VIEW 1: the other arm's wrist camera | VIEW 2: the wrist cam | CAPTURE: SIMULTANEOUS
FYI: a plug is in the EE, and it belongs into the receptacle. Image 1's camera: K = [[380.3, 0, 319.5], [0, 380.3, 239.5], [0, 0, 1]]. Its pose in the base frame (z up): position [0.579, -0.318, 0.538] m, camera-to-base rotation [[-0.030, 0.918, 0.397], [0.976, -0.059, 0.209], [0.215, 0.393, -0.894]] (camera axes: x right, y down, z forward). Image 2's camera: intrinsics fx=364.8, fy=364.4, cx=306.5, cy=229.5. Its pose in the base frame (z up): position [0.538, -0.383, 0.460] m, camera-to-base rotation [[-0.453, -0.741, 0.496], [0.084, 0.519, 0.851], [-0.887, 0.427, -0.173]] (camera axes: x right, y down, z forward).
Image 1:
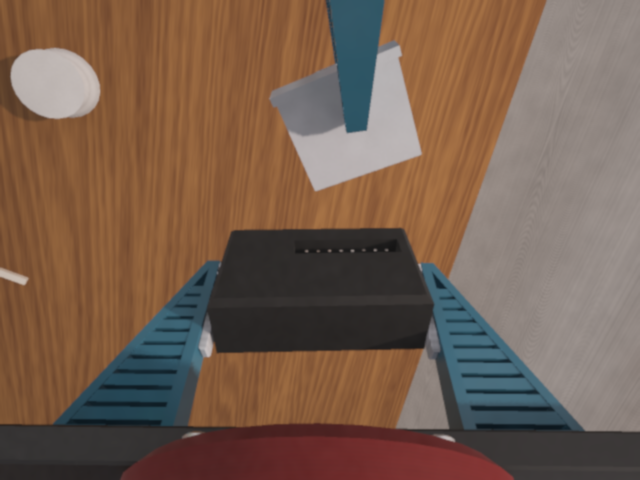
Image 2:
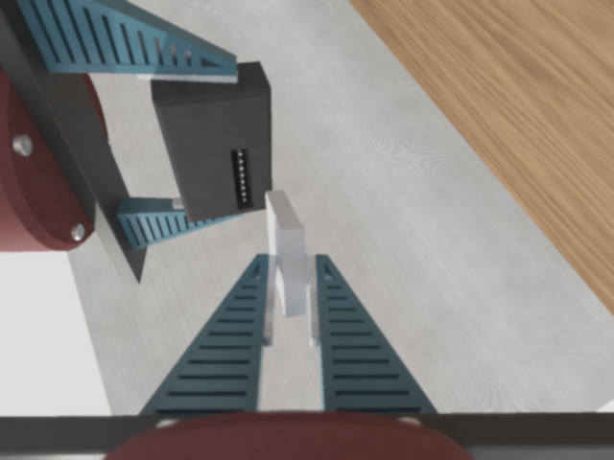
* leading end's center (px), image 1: x=365, y=169
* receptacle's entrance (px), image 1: x=347, y=245
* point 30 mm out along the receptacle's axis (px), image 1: x=352, y=132
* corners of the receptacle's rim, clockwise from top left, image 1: x=294, y=240, x=397, y=238, x=401, y=251, x=293, y=253
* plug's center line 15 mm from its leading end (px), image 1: x=346, y=112
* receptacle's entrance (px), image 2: x=243, y=181
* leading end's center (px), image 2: x=276, y=228
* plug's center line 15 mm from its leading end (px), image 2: x=286, y=255
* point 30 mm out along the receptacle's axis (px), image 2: x=263, y=254
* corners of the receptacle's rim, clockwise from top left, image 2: x=230, y=150, x=250, y=147, x=254, y=207, x=237, y=210
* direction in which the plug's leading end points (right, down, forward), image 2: [-0.26, -0.50, 0.83]
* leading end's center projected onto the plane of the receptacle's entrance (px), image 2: x=263, y=188
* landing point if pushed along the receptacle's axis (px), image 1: x=361, y=232
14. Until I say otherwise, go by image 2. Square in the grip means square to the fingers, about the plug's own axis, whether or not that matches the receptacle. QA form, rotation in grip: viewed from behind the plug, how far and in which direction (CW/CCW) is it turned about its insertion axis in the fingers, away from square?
2.2° CCW
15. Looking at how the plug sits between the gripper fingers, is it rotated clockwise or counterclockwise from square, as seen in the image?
Counterclockwise
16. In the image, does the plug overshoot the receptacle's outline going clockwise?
Yes.
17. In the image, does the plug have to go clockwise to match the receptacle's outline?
No.
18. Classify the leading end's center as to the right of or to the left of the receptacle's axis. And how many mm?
right, 5.9 mm
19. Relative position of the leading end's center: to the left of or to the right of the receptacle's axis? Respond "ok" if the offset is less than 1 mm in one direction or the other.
right
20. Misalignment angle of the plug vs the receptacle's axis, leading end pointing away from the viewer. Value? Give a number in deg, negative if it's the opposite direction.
21.5
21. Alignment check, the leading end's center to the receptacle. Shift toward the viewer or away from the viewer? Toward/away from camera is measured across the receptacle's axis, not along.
toward
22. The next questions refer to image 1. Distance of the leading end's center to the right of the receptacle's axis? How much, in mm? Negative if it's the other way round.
3.6
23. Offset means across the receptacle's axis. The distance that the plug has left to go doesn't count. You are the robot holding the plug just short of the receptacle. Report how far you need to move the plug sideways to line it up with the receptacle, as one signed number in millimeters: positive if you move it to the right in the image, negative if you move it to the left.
-3.6 mm
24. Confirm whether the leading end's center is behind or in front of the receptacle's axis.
behind
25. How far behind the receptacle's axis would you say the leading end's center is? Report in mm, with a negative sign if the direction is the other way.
7.3
